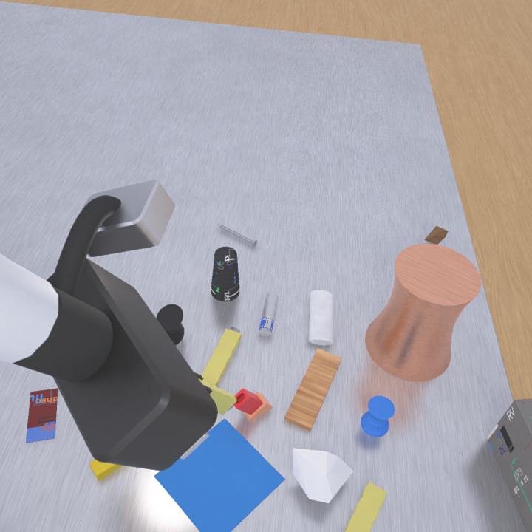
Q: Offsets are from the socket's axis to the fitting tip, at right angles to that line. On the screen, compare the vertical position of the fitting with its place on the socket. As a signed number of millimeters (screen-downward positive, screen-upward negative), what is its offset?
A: +8.8 mm
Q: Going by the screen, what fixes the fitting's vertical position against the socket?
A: Bring it higher
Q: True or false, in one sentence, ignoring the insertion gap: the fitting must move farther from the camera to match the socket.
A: False, it must not move farther from the camera.
